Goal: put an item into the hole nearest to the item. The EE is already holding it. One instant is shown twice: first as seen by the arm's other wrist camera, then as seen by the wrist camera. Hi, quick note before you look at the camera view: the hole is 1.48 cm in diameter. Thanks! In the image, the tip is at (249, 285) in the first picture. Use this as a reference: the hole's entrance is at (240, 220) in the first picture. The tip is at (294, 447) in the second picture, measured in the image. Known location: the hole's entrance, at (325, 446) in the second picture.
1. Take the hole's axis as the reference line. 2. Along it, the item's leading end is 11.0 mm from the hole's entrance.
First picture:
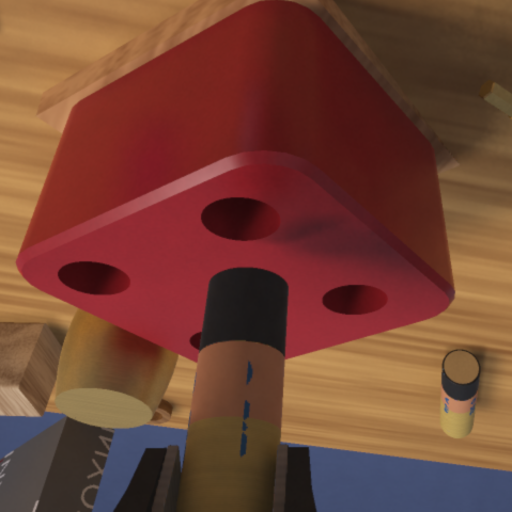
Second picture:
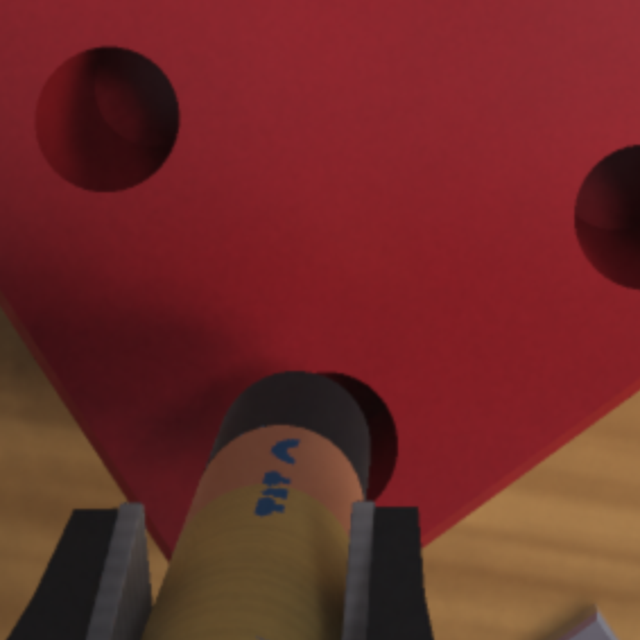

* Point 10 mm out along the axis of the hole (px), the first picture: (235, 268)
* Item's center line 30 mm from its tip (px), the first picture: (230, 471)
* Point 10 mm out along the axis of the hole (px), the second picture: (316, 490)
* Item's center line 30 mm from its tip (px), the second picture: (253, 621)
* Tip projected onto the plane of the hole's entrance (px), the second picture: (305, 403)
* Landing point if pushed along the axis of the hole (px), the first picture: (253, 232)
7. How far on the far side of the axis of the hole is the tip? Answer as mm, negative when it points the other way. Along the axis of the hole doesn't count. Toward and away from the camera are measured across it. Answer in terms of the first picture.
4.0
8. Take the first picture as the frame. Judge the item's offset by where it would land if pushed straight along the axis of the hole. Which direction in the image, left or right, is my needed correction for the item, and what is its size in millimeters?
Left, 2.6 mm
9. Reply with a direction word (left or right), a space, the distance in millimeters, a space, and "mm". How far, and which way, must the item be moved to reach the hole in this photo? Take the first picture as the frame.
left 2.6 mm
